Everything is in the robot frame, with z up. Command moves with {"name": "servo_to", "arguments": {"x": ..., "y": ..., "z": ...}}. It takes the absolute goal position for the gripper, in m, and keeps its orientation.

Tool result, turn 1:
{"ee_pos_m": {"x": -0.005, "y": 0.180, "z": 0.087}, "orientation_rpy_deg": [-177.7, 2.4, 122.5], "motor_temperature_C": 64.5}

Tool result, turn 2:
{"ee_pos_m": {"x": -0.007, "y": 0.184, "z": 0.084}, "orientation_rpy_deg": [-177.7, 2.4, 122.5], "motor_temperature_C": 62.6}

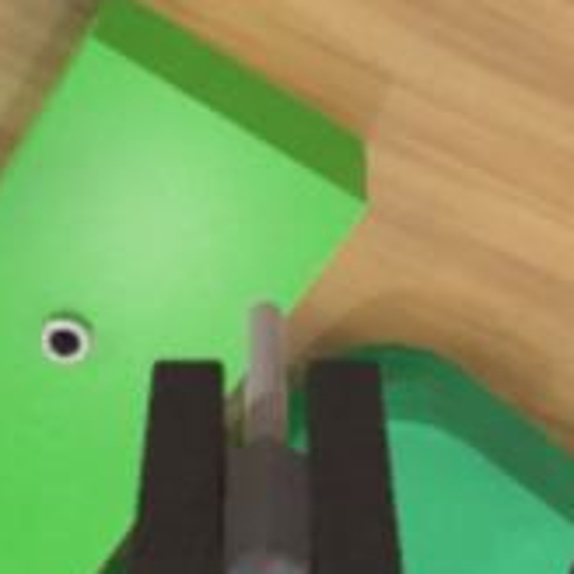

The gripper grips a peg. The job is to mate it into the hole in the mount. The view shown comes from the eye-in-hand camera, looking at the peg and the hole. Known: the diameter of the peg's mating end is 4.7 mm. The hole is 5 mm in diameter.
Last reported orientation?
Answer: [-177.7, 2.4, 122.5]
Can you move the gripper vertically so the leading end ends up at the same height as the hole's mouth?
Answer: {"name": "servo_to", "arguments": {"x": -0.007, "y": 0.184, "z": 0.054}}
